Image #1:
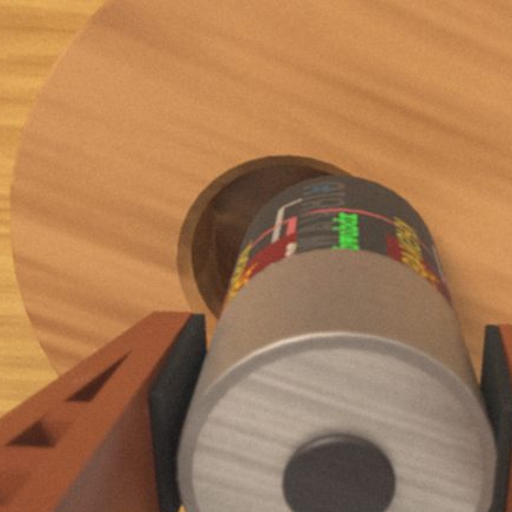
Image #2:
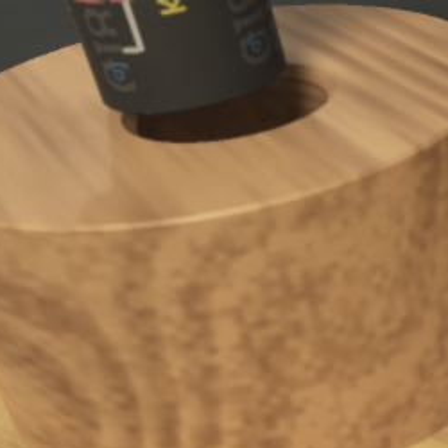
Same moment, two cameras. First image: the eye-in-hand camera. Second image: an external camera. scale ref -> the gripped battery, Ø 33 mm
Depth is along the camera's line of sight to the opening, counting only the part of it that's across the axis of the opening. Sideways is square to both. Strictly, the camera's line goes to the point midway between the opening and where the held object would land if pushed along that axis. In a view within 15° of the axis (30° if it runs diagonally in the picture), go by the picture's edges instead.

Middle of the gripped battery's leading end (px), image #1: (339, 272)
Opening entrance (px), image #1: (290, 268)
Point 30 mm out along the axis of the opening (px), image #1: (270, 343)
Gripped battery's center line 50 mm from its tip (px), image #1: (339, 425)
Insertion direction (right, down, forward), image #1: [-0.01, -0.43, 0.90]
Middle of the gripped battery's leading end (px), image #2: (196, 81)
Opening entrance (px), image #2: (230, 100)
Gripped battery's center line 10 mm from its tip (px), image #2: (178, 26)
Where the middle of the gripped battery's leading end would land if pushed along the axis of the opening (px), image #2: (199, 93)
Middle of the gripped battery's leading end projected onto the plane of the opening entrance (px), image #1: (339, 268)
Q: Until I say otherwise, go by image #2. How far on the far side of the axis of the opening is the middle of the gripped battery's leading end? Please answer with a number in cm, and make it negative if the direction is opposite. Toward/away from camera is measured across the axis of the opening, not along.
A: 0.66
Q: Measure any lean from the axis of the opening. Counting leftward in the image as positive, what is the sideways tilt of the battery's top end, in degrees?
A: 2°
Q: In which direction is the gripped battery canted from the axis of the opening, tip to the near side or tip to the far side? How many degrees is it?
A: Near side, 2°
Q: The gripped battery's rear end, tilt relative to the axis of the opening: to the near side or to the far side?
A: Far side
